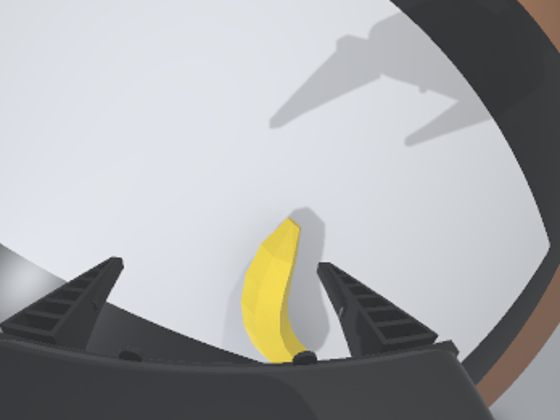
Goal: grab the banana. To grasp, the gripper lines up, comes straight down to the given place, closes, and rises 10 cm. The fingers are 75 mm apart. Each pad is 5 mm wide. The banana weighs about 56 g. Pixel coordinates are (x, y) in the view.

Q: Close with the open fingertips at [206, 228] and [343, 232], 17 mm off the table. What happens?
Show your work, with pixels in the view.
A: Way in: clear.
Between the pads: nothing. They close 6 mm short of it.
Answer: The fingers miss it, and close on air.
